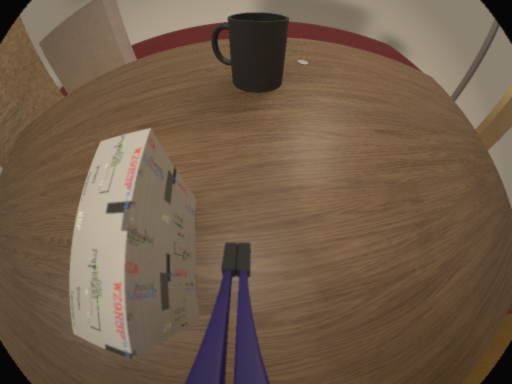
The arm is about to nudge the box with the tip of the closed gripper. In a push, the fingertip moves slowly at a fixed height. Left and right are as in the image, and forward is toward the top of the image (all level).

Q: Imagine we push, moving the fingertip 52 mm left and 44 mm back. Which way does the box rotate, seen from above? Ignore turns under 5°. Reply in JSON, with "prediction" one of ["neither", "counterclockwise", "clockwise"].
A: {"prediction": "clockwise"}
